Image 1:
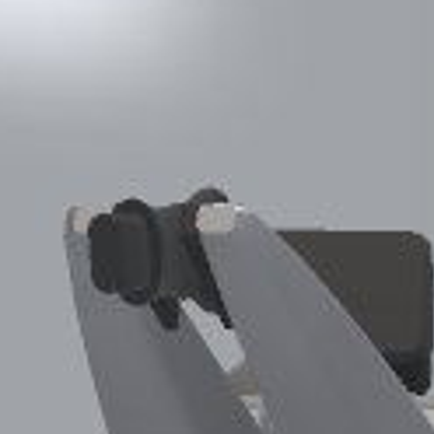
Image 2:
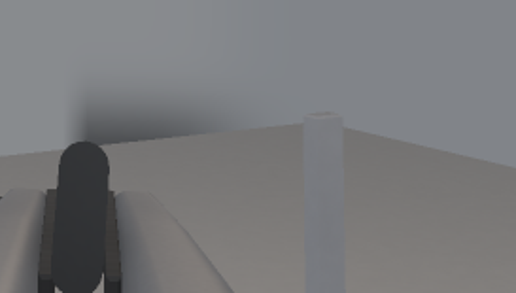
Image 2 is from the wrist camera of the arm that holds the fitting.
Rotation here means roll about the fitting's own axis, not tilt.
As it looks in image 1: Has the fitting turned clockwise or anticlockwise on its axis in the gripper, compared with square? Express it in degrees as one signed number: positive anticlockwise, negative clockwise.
4
